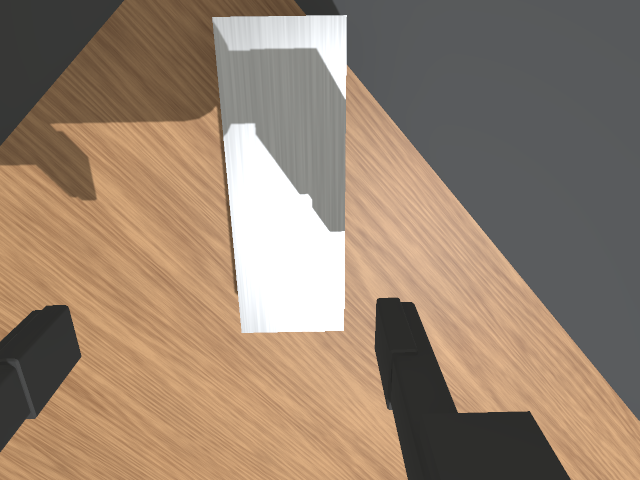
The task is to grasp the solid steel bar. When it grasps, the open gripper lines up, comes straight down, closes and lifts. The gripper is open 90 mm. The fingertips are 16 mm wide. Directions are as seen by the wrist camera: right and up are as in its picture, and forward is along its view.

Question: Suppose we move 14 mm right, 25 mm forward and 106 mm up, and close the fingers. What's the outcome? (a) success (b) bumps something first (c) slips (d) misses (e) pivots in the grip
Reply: e
